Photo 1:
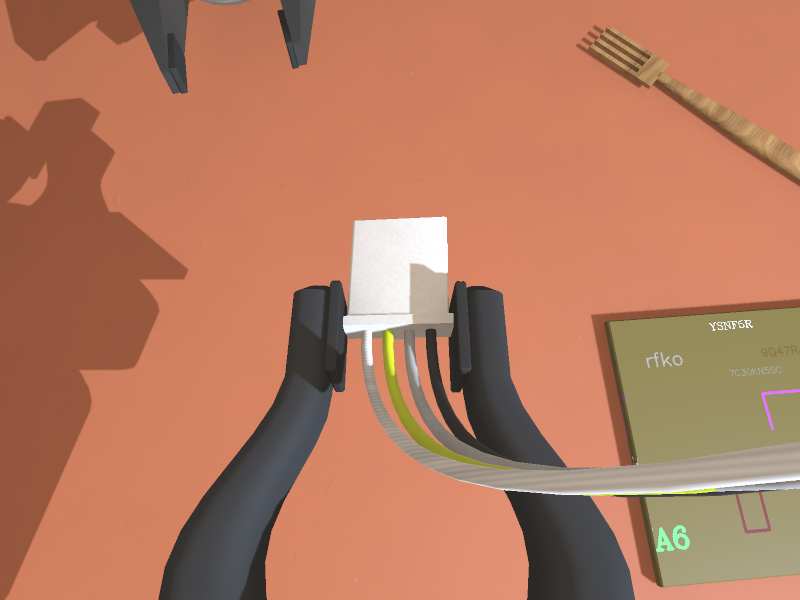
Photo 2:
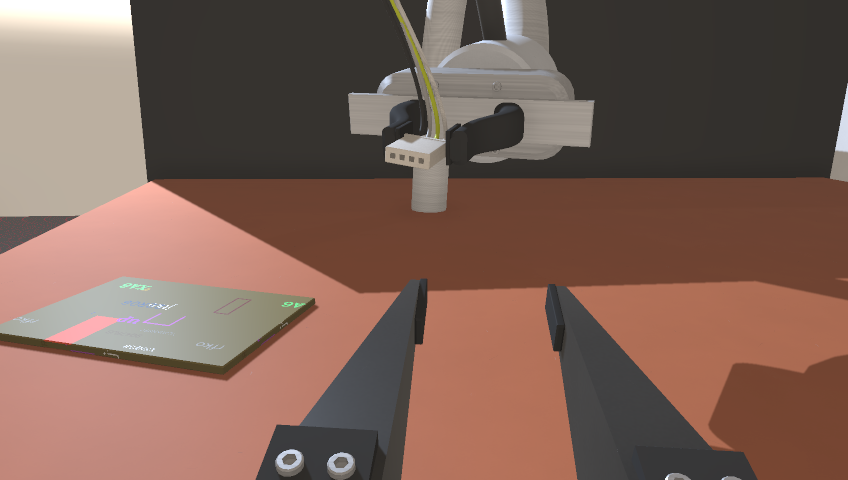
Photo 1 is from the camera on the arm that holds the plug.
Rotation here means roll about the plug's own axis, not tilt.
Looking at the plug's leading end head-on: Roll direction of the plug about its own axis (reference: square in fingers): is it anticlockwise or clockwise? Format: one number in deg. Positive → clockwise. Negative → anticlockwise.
6

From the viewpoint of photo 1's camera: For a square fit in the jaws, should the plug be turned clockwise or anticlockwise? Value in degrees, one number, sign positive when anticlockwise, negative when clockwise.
-6
